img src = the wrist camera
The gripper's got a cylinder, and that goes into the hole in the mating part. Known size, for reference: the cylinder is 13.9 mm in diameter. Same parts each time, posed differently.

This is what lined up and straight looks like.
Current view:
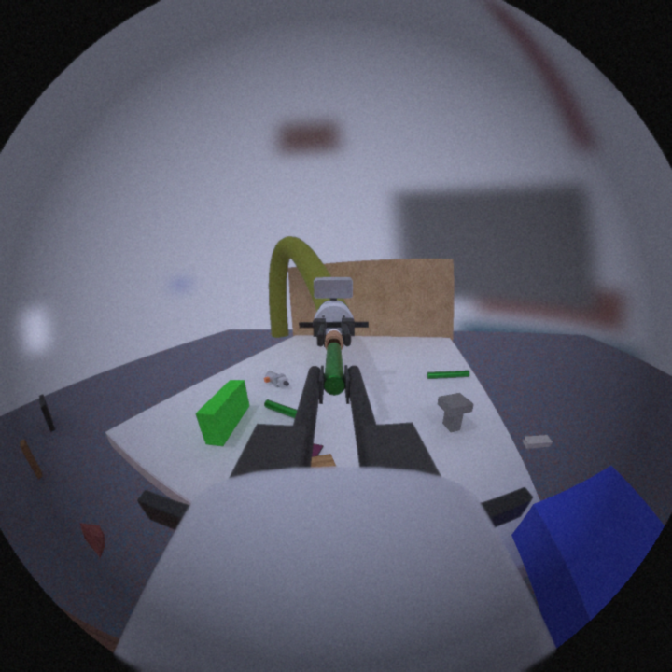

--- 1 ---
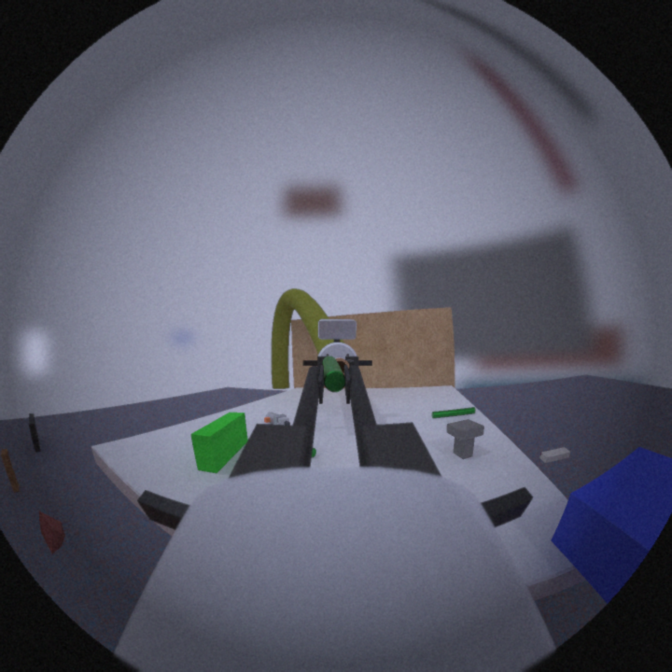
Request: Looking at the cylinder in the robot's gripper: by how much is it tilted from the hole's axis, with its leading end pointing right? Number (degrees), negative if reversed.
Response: -3
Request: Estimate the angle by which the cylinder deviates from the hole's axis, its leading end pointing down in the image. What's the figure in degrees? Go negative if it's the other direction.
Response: -5

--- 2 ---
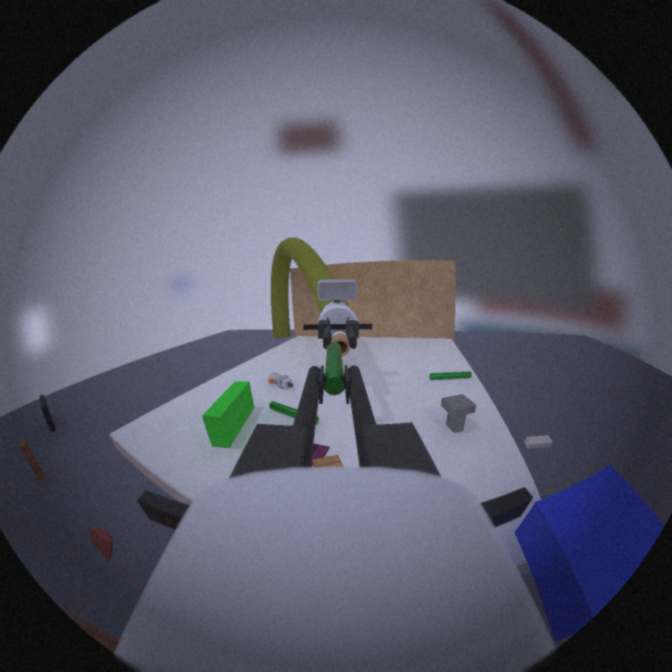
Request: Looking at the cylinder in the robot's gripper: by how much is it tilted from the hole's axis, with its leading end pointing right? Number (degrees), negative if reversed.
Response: 0
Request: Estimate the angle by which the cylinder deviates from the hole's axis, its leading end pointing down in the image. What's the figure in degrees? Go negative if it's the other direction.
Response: 0

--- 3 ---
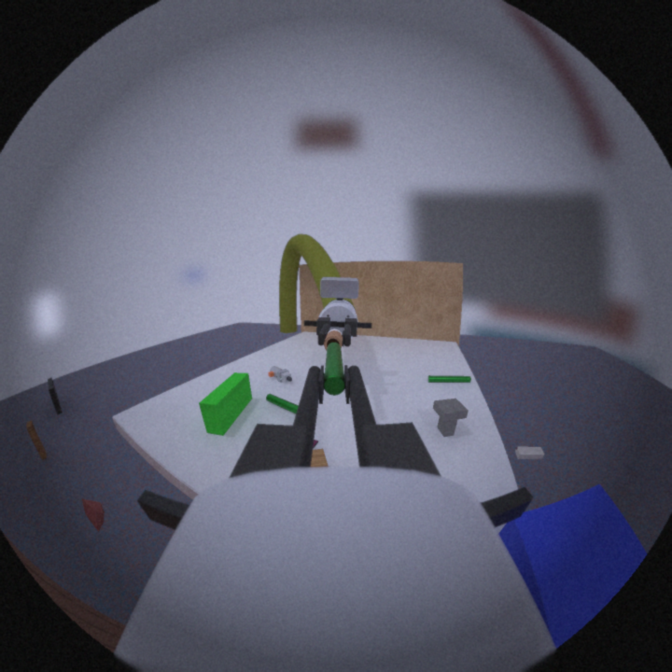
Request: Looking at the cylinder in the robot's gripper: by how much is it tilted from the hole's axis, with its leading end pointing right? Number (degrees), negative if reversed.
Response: -3
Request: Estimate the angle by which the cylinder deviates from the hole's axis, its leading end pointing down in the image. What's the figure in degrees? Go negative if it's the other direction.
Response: +1

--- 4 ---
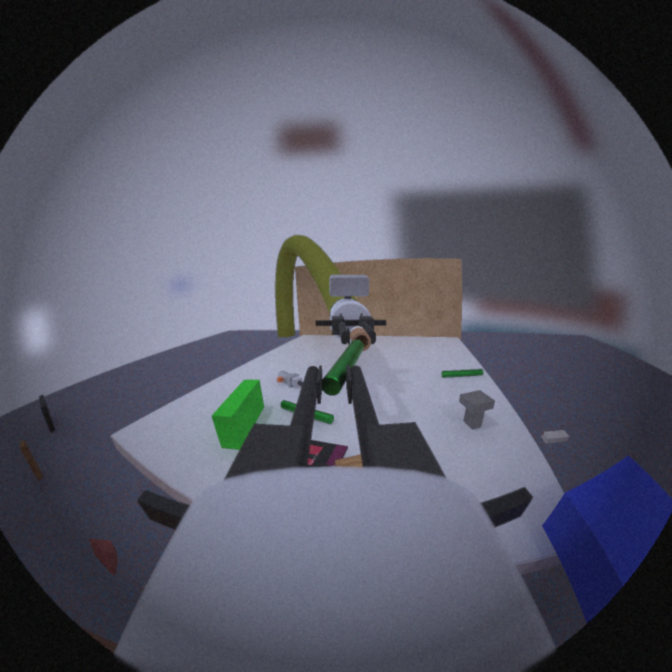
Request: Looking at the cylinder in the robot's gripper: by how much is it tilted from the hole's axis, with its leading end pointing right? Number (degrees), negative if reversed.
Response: +16
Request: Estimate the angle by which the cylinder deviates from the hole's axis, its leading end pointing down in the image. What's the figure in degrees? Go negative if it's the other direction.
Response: -3

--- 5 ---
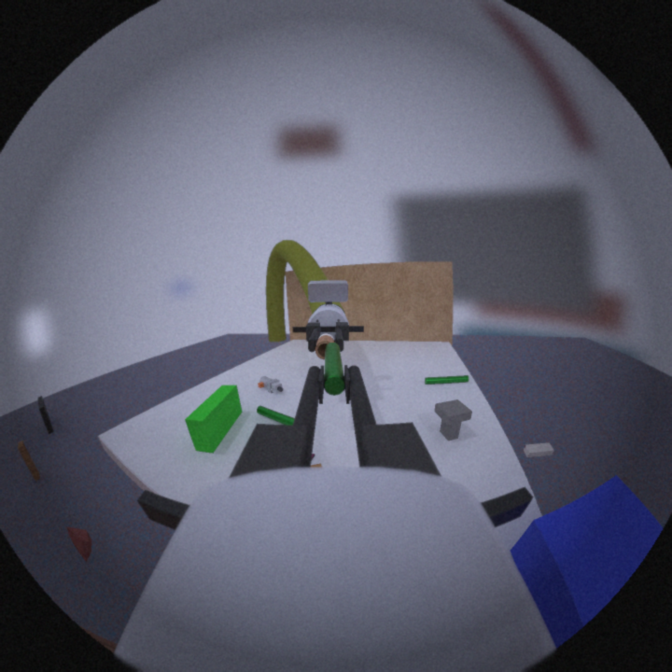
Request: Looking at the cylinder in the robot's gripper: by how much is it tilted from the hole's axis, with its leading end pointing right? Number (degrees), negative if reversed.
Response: -1
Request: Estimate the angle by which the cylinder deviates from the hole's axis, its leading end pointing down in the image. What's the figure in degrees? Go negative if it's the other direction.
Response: -1

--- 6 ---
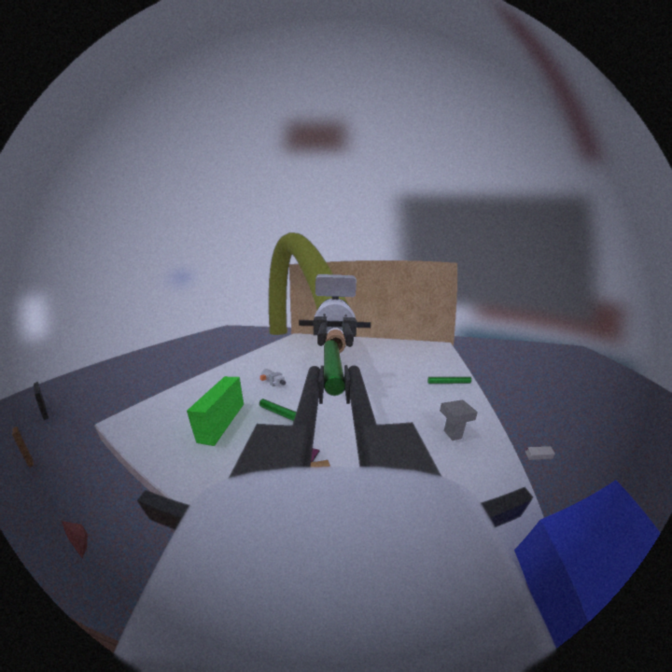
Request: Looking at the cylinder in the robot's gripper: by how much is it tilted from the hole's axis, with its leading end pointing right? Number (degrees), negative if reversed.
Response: -2
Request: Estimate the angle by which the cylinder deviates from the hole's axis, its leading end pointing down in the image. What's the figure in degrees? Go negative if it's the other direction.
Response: -2

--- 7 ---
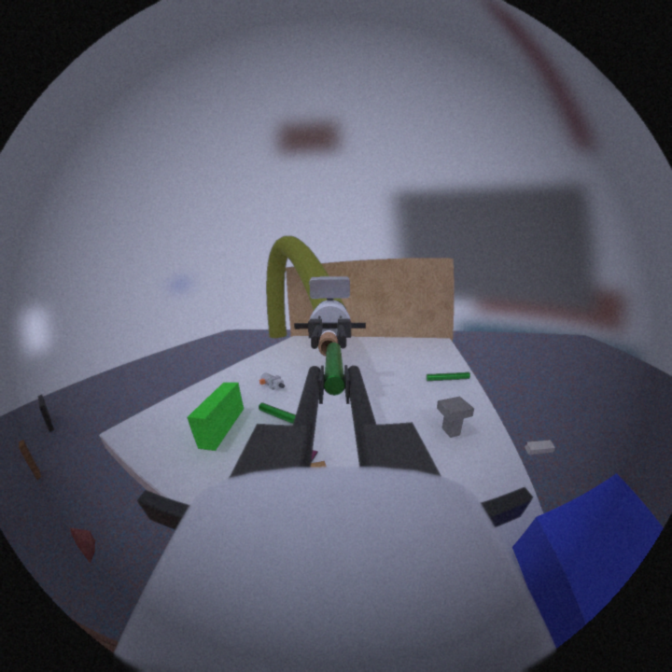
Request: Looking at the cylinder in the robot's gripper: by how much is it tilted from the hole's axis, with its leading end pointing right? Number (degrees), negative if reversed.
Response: 0
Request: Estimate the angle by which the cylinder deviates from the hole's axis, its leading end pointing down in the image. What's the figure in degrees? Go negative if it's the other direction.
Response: 0
